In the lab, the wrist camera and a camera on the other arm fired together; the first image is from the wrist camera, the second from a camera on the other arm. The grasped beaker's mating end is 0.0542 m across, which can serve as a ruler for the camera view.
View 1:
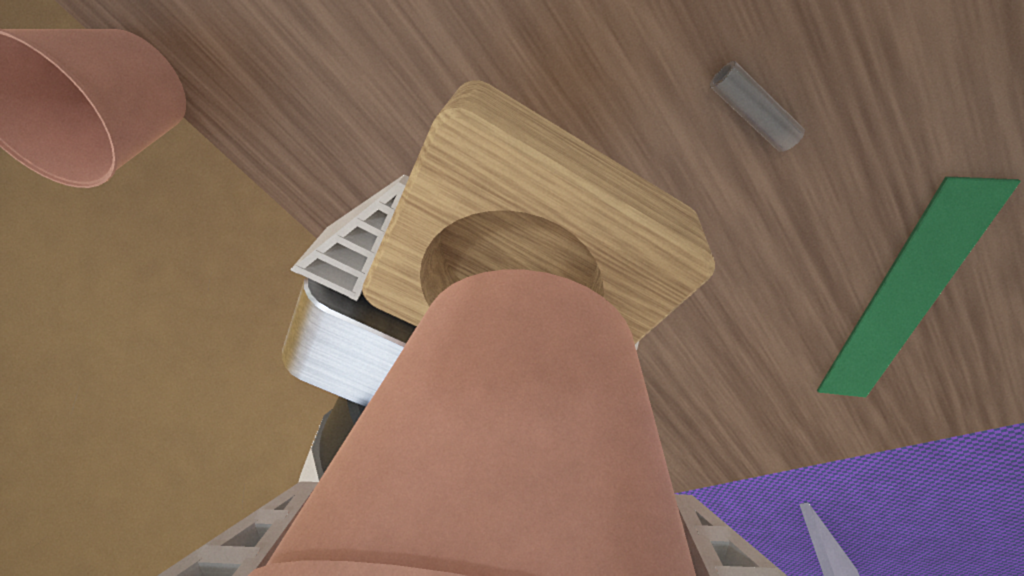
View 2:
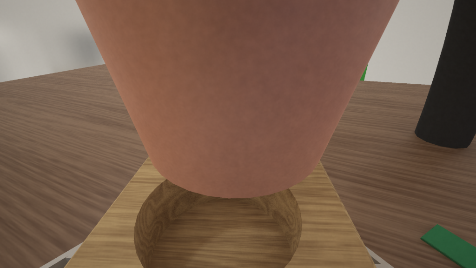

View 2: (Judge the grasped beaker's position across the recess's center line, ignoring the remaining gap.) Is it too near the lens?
No
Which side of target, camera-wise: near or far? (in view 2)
Far.
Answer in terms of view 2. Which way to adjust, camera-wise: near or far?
Near.
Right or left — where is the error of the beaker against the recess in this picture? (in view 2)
Right
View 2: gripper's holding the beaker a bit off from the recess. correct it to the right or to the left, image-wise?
to the left
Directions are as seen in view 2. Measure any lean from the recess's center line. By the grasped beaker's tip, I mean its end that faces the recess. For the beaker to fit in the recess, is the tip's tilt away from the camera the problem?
Yes
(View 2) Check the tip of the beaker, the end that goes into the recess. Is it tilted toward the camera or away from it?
Away from it
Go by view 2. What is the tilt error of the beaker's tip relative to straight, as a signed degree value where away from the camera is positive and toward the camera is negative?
+4°
